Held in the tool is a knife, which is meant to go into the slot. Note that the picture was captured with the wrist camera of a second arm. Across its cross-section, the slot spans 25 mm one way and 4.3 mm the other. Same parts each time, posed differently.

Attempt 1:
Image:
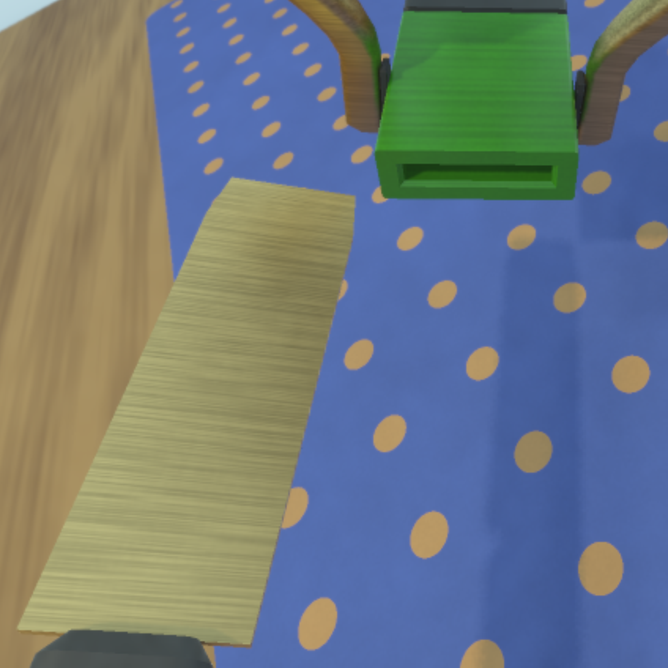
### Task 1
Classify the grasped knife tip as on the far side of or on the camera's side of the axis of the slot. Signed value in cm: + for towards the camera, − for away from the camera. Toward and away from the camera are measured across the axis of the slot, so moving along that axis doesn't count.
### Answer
-0.9
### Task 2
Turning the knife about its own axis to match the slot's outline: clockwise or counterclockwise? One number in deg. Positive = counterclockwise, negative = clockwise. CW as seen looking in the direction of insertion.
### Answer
11
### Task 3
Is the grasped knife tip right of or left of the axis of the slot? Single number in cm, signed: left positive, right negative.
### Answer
2.9
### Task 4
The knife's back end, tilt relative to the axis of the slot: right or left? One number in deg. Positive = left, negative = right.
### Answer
2
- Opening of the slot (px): (477, 176)

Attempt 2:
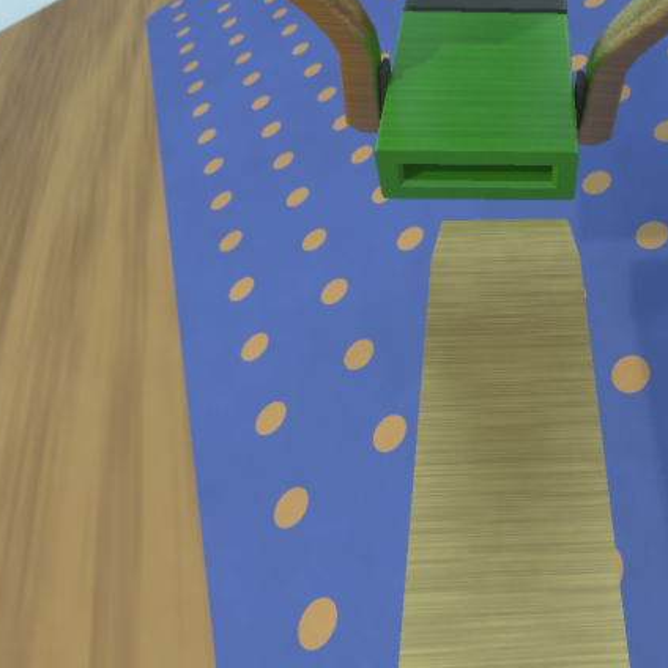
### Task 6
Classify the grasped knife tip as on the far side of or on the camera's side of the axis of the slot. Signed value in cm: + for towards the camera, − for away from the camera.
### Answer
-0.2
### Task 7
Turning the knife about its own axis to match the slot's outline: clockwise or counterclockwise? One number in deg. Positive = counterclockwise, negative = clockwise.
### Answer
0
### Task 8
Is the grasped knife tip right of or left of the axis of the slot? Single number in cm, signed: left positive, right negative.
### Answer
-0.5
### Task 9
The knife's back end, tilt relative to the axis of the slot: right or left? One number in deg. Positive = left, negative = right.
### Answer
-2
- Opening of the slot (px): (477, 176)

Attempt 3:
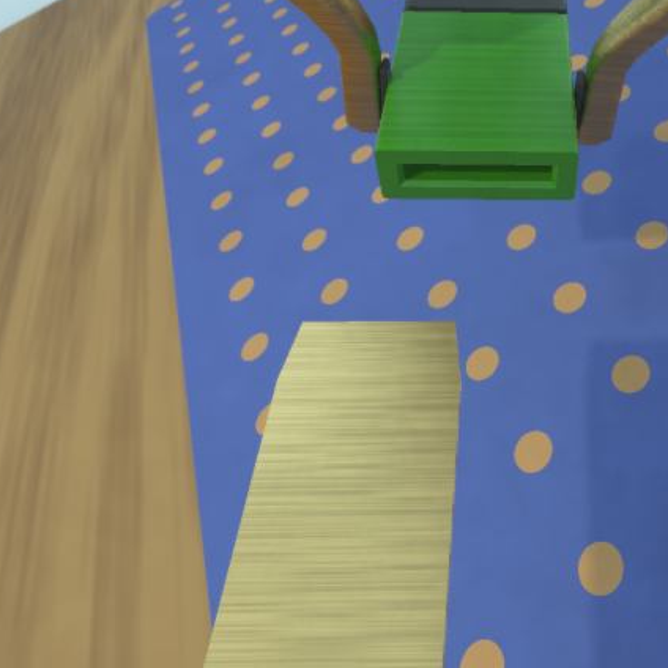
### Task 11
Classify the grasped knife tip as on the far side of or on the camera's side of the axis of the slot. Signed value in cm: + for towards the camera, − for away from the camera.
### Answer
0.3
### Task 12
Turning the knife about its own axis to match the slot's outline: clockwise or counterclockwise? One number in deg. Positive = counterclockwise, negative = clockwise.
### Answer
-2
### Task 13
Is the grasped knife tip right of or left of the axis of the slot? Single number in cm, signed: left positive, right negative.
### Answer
1.2
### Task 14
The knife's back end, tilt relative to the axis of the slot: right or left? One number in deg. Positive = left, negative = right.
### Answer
0
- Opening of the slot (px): (477, 176)

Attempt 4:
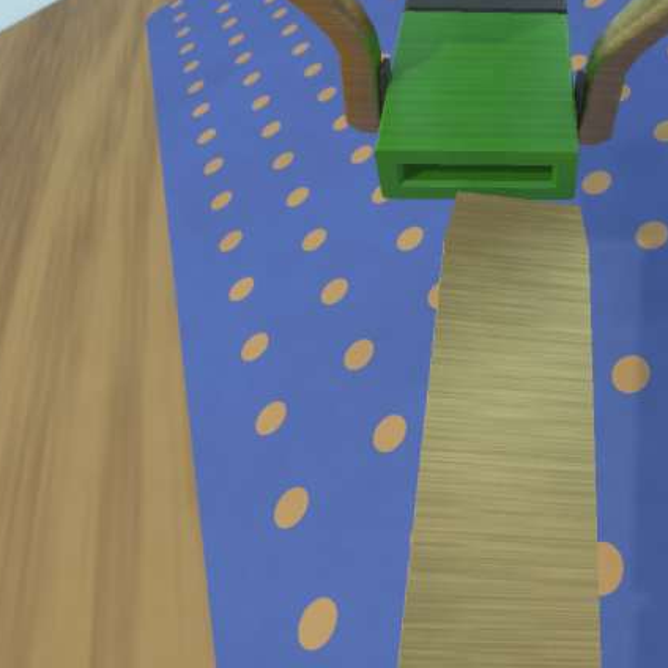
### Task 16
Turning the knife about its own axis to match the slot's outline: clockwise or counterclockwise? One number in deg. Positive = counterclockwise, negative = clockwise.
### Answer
9
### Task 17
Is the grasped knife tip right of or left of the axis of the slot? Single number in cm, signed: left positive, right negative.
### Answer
-0.7
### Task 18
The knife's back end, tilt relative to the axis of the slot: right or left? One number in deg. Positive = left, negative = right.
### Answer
2
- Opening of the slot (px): (477, 176)

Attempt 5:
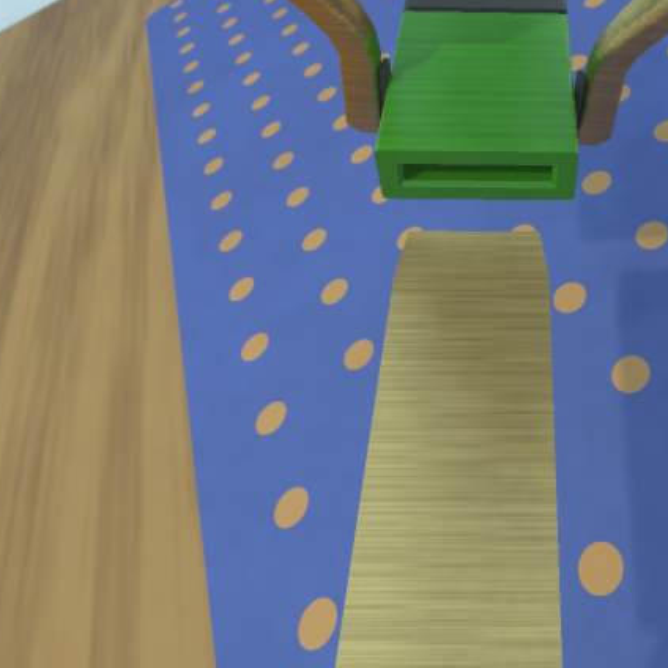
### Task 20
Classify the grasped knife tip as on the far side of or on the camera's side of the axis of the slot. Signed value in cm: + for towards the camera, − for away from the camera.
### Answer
0.0
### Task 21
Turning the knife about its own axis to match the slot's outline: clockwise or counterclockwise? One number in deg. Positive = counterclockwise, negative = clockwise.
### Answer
0
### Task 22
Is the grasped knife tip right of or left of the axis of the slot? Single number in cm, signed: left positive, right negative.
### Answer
0.0
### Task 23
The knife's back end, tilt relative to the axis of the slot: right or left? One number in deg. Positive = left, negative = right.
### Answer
0
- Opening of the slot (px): (477, 176)

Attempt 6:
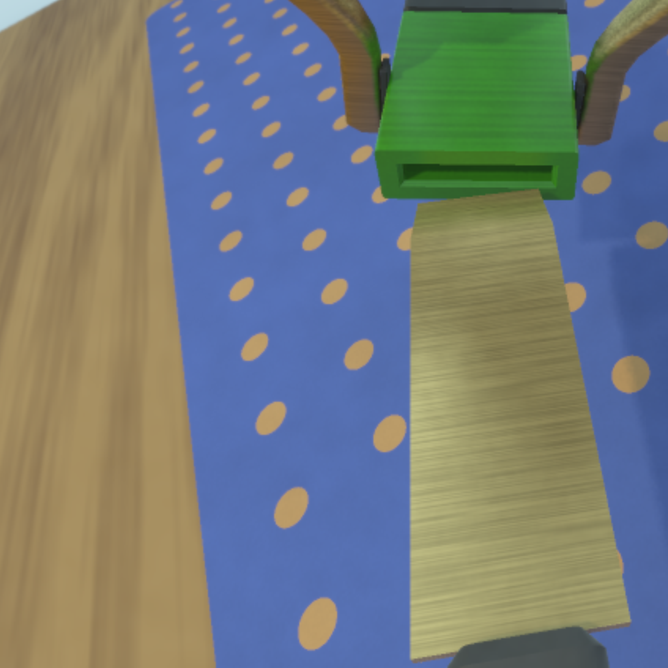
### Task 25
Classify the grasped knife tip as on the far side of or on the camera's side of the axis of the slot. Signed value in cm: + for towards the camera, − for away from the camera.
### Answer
-0.2
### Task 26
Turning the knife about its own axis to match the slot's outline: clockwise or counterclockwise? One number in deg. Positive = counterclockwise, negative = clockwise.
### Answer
-3
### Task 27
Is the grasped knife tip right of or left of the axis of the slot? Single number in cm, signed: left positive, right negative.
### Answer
0.0
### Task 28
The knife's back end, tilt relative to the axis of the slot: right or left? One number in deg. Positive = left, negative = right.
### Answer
-7
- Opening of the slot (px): (477, 176)

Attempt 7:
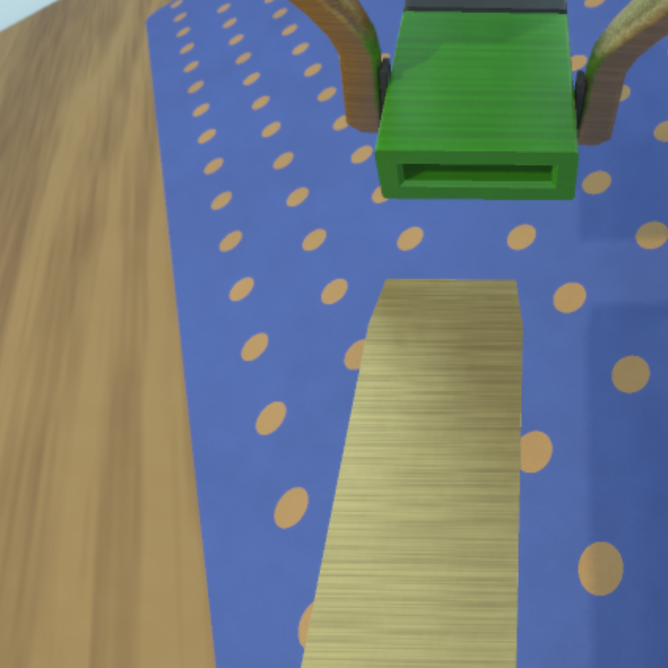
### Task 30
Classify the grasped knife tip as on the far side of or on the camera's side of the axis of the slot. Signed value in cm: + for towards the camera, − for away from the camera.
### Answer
-0.6
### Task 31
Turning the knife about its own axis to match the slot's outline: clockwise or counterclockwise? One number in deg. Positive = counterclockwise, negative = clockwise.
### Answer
-2
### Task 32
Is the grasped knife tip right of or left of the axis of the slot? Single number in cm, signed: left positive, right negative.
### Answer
0.3
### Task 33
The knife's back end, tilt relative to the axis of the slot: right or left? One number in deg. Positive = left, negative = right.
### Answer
1
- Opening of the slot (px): (477, 176)
